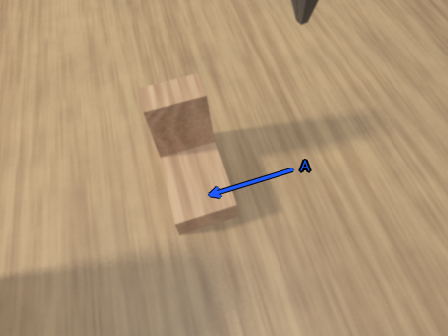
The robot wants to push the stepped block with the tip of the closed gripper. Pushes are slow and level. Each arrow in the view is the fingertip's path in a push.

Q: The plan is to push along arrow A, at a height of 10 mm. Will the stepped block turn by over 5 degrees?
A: Yes.
